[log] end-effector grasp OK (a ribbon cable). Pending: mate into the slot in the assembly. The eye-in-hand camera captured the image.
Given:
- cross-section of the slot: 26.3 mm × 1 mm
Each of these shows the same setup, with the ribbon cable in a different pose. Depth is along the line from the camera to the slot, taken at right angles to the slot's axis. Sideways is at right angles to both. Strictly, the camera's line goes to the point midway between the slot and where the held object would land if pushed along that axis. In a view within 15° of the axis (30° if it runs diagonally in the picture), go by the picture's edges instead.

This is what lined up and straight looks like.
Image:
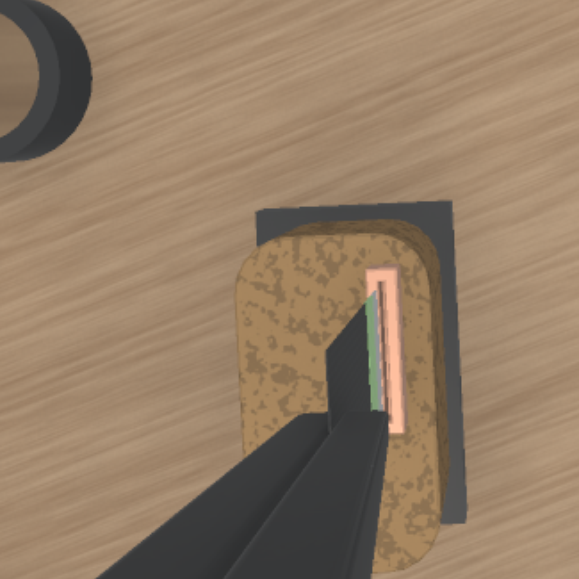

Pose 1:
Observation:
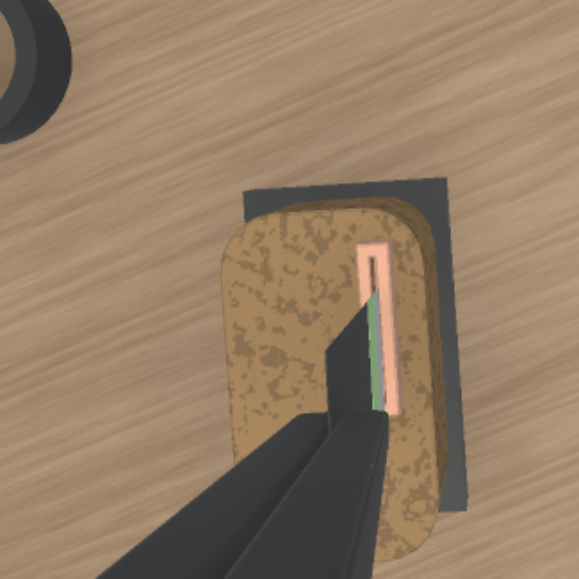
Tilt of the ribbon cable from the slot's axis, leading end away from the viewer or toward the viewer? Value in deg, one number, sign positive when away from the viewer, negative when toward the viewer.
0
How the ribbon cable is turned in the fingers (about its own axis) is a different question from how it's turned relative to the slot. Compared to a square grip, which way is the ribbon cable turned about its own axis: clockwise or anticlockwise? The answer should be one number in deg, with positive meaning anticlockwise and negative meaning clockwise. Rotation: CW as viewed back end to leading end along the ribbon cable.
0
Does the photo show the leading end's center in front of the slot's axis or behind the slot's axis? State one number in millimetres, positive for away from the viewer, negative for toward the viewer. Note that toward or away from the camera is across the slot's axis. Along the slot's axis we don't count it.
4
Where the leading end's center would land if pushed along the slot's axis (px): [381, 361]

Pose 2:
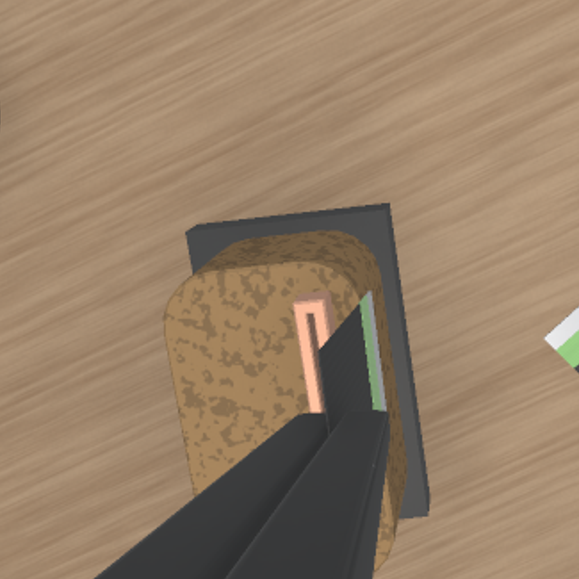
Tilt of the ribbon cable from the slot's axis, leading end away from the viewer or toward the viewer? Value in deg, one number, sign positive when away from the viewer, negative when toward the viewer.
6
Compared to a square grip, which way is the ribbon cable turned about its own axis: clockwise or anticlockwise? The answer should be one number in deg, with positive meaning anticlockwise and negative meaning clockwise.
4
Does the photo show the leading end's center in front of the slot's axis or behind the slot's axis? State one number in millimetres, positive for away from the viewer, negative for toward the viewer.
-9
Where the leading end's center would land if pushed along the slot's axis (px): [381, 355]

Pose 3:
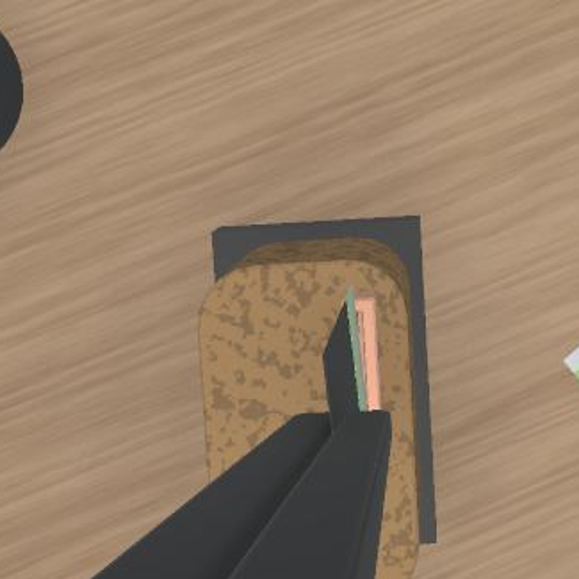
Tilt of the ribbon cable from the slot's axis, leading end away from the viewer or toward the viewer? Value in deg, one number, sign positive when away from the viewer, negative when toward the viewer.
0
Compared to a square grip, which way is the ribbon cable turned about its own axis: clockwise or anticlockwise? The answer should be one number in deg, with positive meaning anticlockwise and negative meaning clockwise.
3
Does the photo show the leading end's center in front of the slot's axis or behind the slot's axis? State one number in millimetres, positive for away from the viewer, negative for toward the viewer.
-5
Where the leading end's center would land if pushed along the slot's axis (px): [360, 356]
